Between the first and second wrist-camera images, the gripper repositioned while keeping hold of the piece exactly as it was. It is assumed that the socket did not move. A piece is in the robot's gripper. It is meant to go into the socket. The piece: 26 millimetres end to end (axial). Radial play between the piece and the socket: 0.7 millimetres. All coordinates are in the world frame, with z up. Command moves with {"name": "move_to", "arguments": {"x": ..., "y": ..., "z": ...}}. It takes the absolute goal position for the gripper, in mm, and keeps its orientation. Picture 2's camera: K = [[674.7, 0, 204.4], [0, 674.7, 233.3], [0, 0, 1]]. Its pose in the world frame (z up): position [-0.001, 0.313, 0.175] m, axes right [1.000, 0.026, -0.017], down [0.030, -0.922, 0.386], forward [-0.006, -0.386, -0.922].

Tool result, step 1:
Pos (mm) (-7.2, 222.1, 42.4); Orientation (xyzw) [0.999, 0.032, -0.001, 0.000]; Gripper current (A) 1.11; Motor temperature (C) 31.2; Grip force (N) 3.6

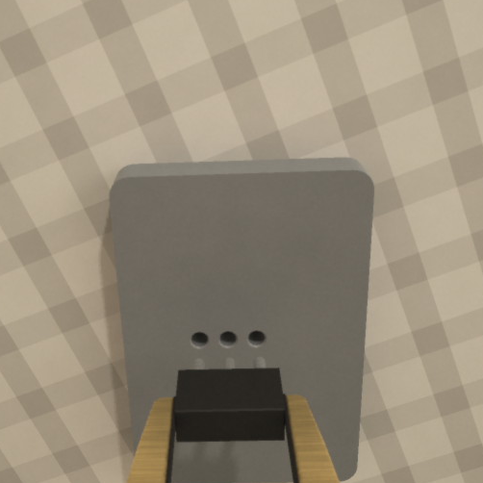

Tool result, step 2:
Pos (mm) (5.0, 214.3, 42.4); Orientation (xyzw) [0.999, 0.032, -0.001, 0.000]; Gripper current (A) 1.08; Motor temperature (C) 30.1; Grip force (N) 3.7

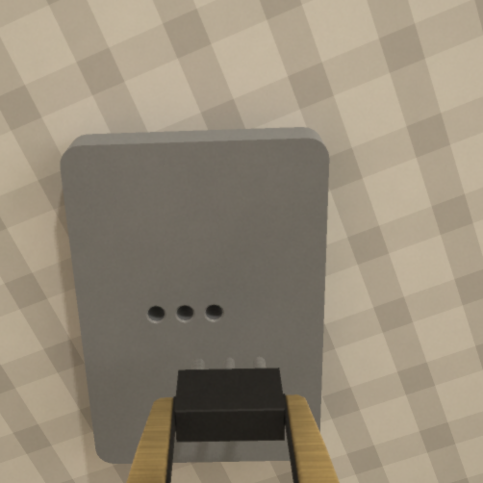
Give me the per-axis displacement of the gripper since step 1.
(12.2, -7.8, 0.0)
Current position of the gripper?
(5.0, 214.3, 42.4)
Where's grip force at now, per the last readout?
3.7 N
